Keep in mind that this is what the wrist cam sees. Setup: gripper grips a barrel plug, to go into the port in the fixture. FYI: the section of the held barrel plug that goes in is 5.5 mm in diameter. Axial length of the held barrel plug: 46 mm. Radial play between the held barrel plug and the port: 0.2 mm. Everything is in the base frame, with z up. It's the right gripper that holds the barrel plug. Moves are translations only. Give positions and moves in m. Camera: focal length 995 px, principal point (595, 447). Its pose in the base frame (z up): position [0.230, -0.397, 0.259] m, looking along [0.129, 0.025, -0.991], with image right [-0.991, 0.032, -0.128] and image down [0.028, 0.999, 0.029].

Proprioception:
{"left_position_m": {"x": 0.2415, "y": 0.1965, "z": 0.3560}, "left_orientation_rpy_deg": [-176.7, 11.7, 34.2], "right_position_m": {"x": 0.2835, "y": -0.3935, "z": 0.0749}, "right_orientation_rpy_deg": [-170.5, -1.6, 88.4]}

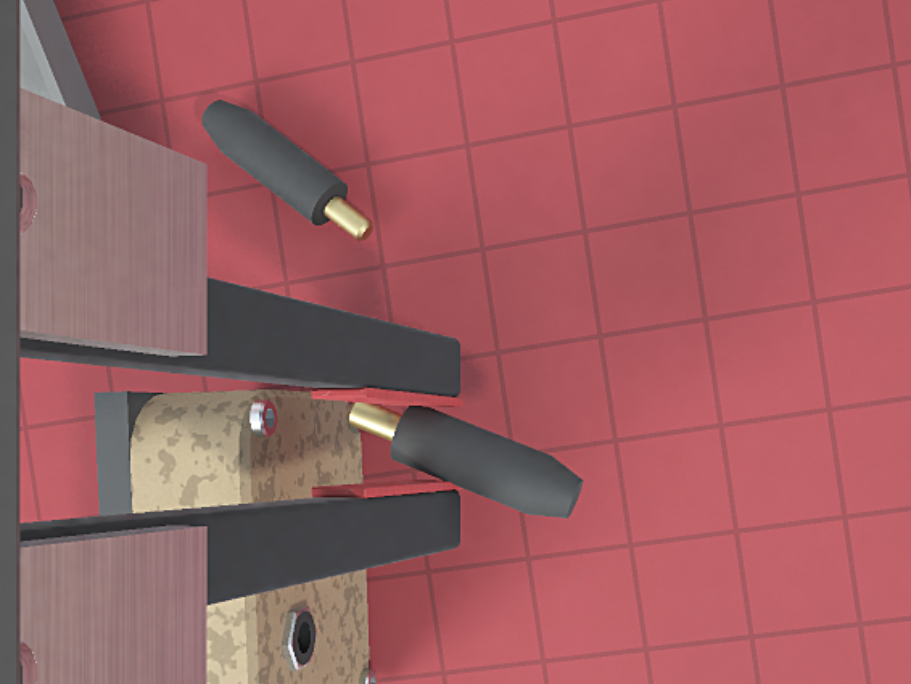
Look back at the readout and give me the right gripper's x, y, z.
{"x": 0.2835, "y": -0.3935, "z": 0.0749}

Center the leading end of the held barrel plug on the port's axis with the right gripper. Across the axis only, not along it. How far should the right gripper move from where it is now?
{"x": 0.0000, "y": 0.0435, "z": -0.0015}

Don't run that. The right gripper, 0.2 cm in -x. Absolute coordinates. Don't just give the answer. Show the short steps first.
Now at {"x": 0.2835, "y": -0.3935, "z": 0.0749}
Move by {"x": -0.0020, "y": 0.0000, "z": 0.0000}
x: 0.2835 - 0.0020 = 0.2815
y: -0.3935 + 0.0000 = -0.3935
z: 0.0749 + 0.0000 = 0.0749
=> {"x": 0.2815, "y": -0.3935, "z": 0.0749}
